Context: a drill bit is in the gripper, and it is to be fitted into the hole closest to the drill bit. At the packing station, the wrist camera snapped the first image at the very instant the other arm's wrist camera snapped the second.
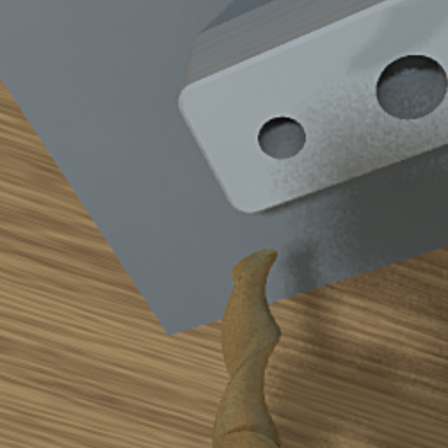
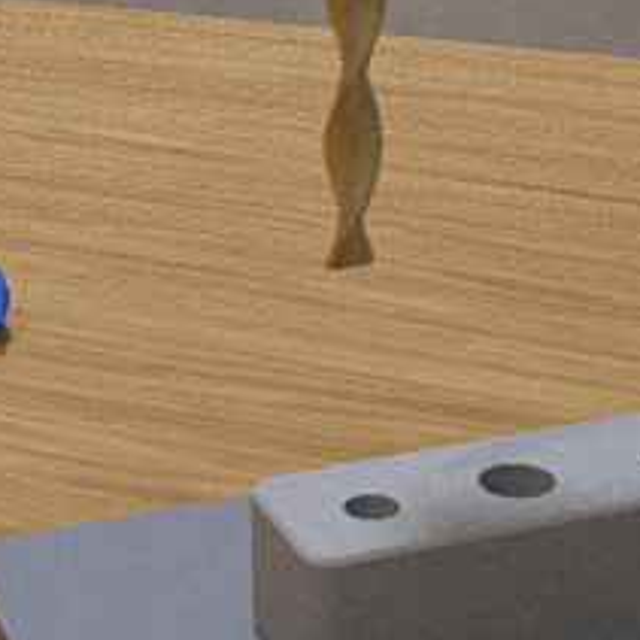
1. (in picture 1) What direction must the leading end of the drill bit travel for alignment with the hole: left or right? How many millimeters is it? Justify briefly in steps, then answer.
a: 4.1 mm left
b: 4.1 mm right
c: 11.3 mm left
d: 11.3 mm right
Leading end at [254, 264], hole at [281, 138]
Gap along the axis ≈ 44.6 mm
Pushed straight in, it lands at [262, 138]
Its miss has a component of 19.6 px left
Scale that way ≈ 4.76 px/mm
Offset = 19.6 / 4.76 = 4.1 mm
So: b
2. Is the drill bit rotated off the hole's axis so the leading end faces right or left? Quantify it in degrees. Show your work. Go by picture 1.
Leading end at [254, 264]
30 mm back along its center line: [249, 376]
If it were straight, that would be at [246, 382]
The difference has a component of 2.5 px right
At about 6.64 px/mm, that's 2.5 / 6.64 = 0.4 mm
Its tail end leans asin(0.4 / 30) = 1° that way, so its leading end points left
So: Left, 1°
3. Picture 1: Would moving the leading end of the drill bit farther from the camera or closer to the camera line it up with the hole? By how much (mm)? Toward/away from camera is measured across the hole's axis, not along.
Closer, 0.2 mm
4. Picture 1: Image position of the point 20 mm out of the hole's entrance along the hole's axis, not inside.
[280, 189]
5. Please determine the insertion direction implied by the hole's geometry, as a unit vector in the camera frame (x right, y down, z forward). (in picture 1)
[0.10, -0.65, 0.76]
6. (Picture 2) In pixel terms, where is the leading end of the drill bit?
[350, 263]
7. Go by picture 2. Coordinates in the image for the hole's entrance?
[371, 507]
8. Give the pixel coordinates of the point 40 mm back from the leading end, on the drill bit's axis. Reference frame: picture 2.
[355, 14]
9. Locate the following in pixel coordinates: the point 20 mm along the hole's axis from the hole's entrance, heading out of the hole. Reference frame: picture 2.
[373, 401]
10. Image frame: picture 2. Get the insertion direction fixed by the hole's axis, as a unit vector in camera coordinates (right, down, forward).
[0.01, 0.88, 0.47]
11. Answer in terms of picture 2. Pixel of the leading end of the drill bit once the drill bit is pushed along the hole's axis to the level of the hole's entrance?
[347, 506]
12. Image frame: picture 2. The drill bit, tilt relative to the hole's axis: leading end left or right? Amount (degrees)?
Left, 1°
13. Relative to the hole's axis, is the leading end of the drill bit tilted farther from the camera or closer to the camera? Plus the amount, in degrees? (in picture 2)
Closer, 2°
